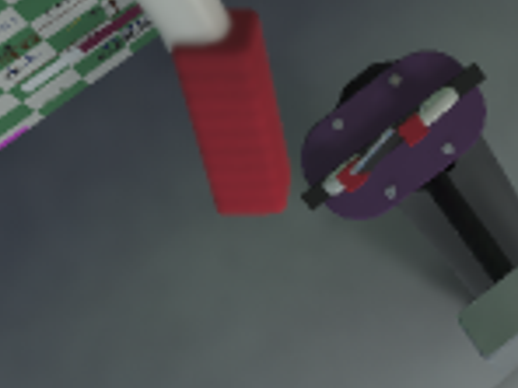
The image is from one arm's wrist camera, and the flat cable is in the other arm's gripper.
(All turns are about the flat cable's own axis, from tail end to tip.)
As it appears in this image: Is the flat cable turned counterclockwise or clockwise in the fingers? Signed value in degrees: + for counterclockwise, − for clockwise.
11
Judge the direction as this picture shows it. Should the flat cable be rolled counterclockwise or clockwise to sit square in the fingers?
clockwise
